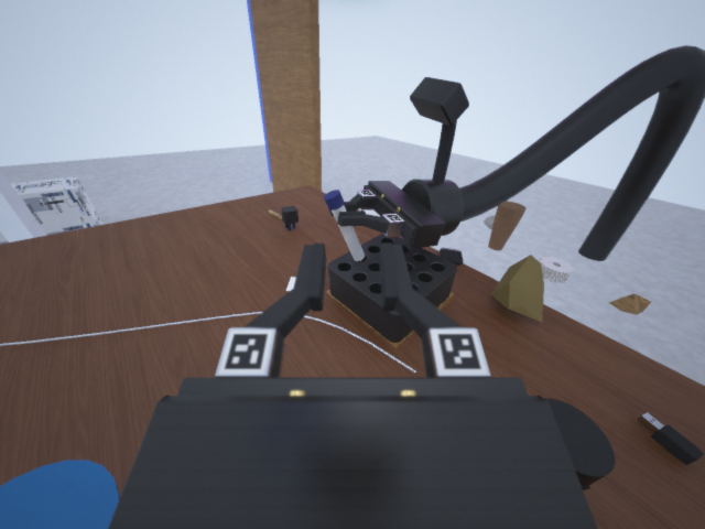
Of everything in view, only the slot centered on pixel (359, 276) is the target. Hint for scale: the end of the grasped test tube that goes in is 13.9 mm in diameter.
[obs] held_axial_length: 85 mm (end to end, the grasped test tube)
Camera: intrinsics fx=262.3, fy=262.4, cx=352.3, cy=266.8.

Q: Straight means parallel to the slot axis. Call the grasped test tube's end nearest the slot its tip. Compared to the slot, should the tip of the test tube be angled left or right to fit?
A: Left.
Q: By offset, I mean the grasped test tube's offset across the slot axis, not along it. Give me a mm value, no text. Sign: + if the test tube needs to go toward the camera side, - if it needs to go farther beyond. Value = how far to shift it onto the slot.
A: 23
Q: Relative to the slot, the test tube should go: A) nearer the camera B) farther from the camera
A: A
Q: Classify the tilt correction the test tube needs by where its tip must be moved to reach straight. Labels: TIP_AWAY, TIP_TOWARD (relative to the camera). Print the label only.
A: TIP_TOWARD
